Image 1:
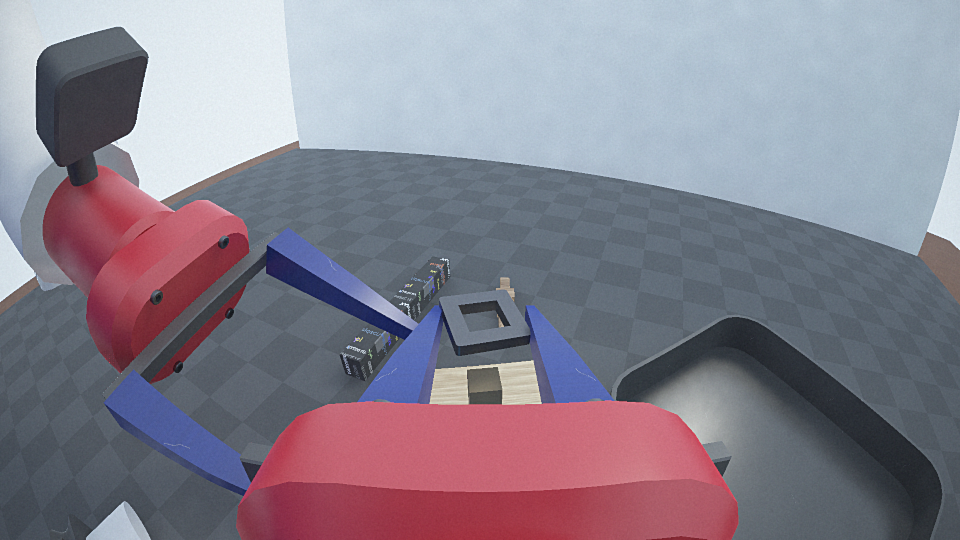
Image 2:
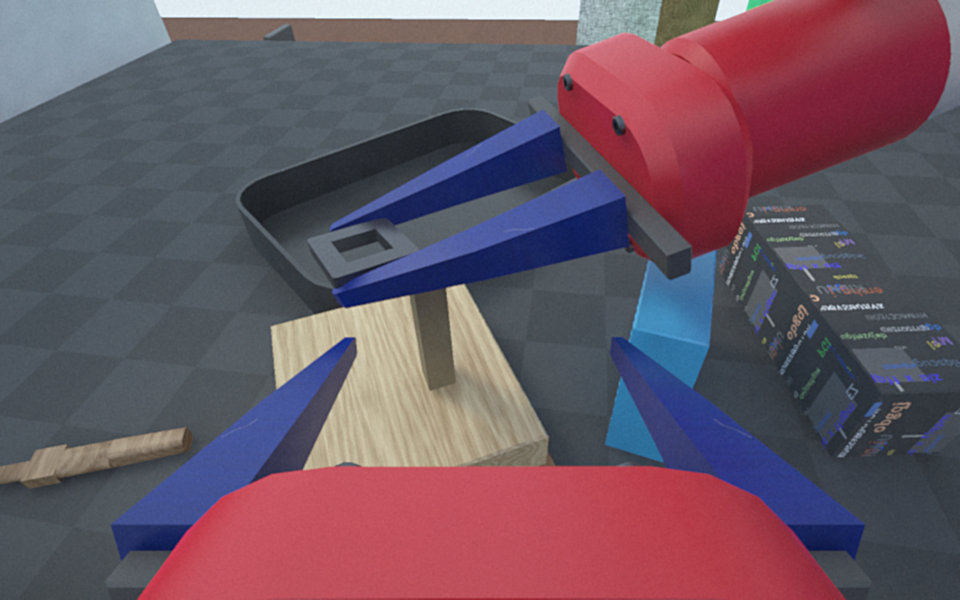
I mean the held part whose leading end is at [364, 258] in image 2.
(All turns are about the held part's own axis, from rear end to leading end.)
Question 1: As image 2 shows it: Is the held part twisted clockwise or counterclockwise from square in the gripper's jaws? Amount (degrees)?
Counterclockwise, 18°
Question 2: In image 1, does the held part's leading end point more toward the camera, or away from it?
Away
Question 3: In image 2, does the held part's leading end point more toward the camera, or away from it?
Away
